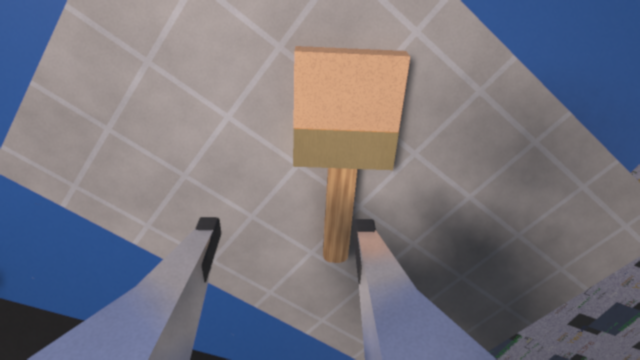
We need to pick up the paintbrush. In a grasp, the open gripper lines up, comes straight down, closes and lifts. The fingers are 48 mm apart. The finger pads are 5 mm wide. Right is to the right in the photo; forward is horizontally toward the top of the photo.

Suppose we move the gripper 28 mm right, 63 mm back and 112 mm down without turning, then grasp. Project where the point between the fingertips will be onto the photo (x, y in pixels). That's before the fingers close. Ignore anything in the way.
(343, 198)

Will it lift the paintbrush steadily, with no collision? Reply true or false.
true
